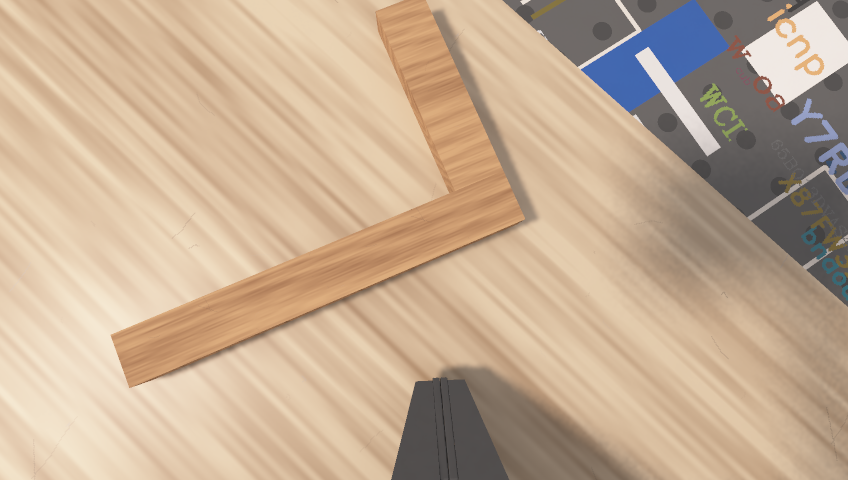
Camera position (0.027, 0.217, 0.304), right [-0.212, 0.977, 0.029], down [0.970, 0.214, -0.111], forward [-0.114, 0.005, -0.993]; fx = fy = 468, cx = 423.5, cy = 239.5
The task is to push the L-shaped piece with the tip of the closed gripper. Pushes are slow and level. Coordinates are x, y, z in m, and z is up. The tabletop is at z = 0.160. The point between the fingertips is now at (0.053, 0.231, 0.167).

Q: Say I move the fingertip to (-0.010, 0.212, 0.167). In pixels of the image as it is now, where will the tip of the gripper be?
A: (421, 167)

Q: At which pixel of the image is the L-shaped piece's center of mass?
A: (365, 214)

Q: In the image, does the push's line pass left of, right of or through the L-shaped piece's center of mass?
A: Right of it

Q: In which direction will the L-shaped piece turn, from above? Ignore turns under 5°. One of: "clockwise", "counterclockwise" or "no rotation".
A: counterclockwise

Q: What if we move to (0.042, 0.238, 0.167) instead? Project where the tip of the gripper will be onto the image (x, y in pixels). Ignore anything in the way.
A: (469, 362)
